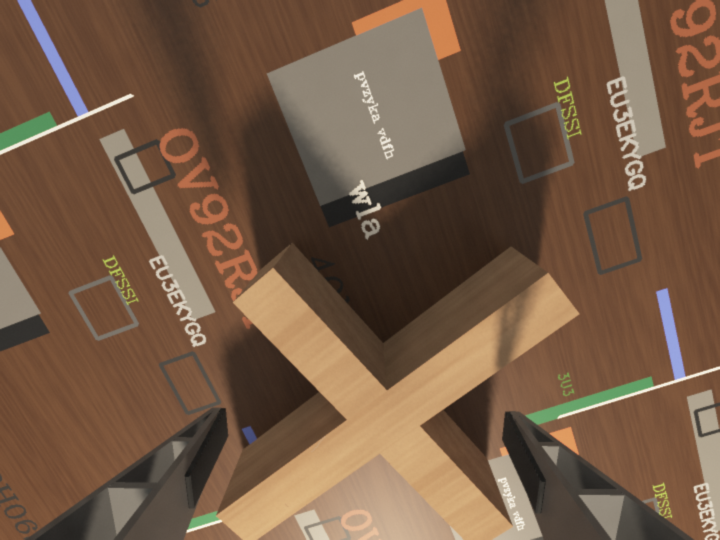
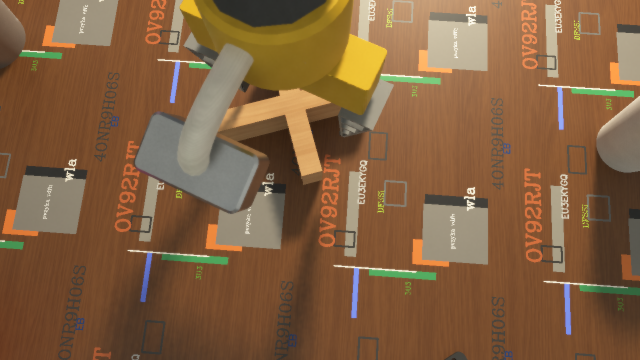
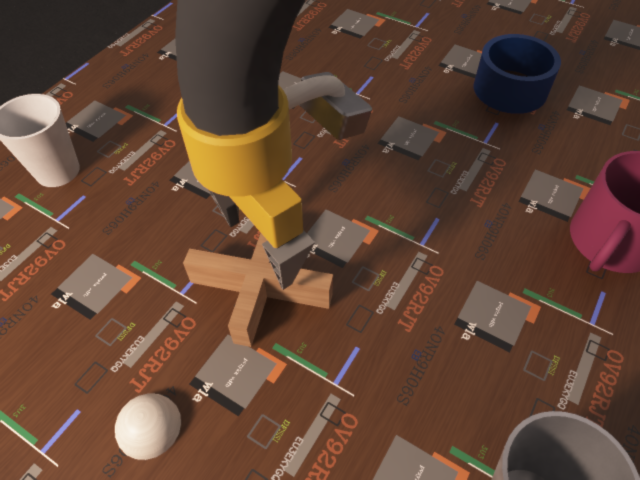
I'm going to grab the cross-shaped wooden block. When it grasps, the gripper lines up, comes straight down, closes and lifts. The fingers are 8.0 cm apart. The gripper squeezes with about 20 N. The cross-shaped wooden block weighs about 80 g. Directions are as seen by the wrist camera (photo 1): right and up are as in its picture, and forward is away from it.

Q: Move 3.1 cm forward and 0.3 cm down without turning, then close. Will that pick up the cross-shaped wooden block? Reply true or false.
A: true

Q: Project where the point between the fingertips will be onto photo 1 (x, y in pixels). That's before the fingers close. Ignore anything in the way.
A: (364, 400)

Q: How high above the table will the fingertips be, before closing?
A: 1.6 cm

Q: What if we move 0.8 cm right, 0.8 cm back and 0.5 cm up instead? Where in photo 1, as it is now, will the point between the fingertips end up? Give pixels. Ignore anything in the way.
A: (393, 413)

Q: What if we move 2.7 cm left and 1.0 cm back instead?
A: (265, 436)

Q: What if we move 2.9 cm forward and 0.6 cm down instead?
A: (363, 412)
